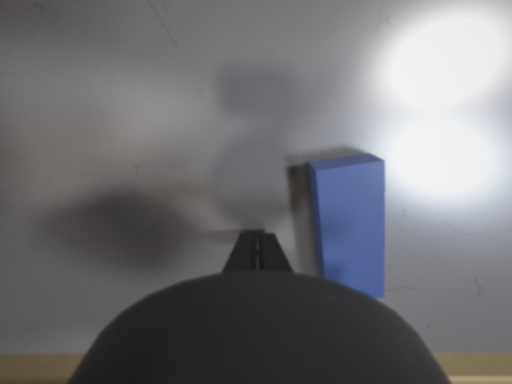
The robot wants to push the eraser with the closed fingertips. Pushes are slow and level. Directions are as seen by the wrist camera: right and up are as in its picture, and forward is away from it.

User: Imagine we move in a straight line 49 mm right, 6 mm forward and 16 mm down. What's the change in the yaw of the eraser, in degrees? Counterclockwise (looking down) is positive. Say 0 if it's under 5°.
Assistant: 40

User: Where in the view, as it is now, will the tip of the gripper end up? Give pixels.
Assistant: (366, 275)

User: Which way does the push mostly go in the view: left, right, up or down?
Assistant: right
